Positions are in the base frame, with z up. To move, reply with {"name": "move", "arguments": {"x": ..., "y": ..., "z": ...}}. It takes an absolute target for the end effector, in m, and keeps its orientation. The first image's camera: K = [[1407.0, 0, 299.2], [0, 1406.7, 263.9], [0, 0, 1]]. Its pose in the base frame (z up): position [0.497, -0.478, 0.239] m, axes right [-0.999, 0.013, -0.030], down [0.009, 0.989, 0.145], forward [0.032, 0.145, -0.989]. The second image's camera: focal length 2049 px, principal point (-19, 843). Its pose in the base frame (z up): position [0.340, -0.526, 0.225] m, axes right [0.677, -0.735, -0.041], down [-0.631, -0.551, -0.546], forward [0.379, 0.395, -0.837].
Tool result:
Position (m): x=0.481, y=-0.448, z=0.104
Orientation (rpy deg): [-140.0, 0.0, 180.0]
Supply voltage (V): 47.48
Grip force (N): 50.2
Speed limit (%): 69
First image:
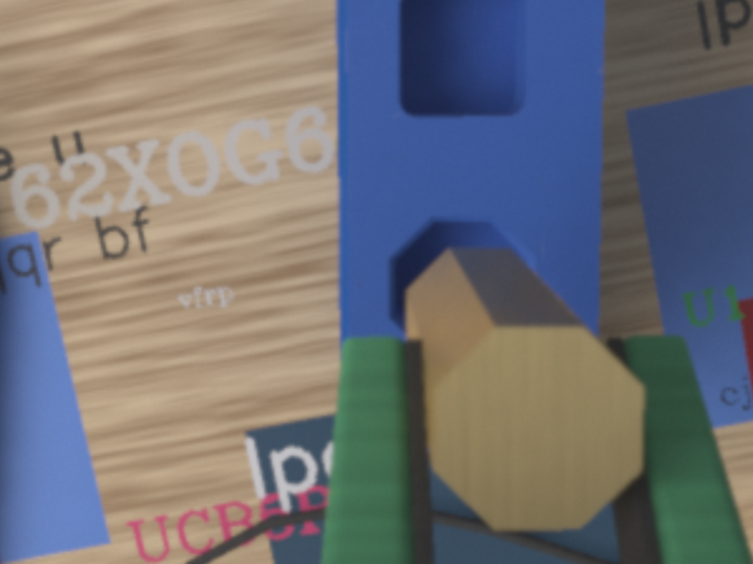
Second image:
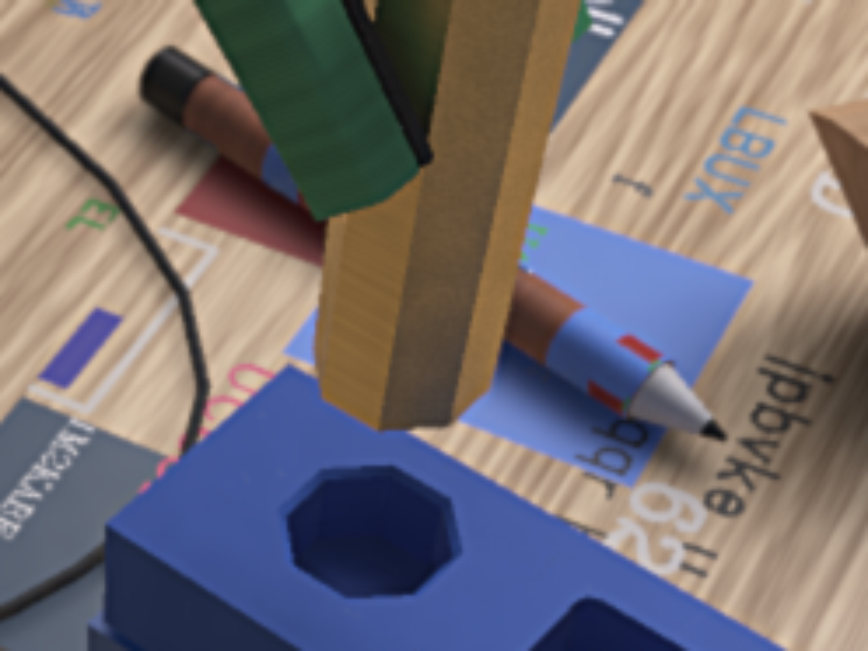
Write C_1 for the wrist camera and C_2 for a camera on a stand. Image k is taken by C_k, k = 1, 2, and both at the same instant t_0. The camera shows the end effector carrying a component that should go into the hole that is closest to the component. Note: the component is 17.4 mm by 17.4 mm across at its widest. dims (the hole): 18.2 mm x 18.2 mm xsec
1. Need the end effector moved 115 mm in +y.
{"name": "move", "arguments": {"x": 0.481, "y": -0.333, "z": 0.104}}
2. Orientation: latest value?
[-140.0, 0.0, 180.0]
